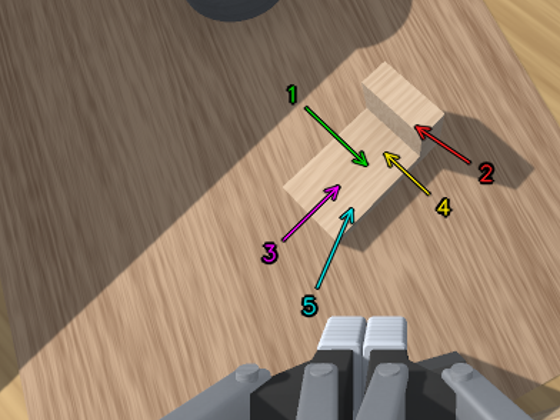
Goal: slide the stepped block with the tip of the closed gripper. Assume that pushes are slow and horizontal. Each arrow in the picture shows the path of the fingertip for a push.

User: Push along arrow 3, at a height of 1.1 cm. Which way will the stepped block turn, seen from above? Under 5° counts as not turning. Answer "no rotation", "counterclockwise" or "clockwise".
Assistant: no rotation
